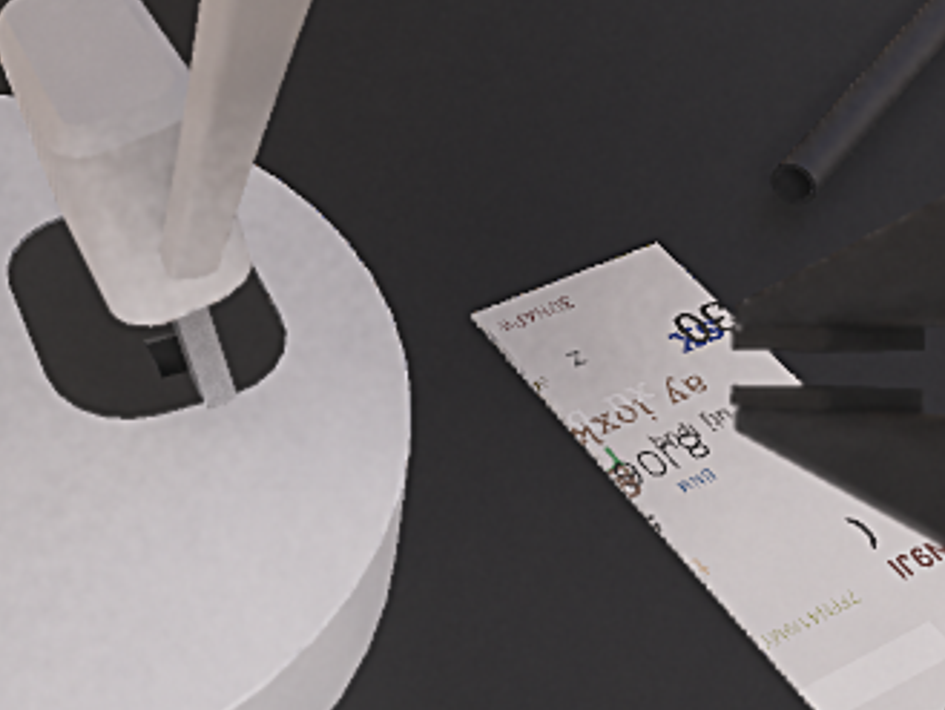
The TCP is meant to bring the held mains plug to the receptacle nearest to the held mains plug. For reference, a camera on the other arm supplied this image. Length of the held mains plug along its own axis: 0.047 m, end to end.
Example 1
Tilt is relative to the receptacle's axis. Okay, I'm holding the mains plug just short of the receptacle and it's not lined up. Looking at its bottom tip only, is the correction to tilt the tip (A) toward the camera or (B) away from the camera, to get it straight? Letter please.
B

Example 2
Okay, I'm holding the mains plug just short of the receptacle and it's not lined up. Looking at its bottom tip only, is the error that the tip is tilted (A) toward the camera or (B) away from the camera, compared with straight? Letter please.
A

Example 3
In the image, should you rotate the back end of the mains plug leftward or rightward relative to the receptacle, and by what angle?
Rightward, 13°

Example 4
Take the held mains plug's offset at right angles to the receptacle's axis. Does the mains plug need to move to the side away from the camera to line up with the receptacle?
Yes

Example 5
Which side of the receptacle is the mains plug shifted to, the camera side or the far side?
The camera side, 10.8 mm.

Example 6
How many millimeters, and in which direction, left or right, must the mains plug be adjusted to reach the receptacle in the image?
5.8 mm, left

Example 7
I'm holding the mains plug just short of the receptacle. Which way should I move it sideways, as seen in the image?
Left.
